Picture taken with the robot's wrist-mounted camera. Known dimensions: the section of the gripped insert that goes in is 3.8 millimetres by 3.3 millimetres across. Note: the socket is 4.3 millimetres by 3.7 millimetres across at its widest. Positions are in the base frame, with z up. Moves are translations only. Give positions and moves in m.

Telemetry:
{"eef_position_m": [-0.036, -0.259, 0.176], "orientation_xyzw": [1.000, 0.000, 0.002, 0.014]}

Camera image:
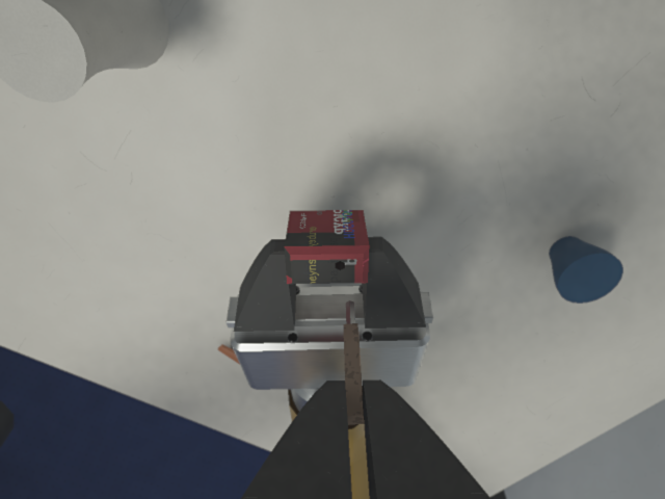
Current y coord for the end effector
-0.259 m

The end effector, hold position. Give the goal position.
[-0.036, -0.259, 0.176]
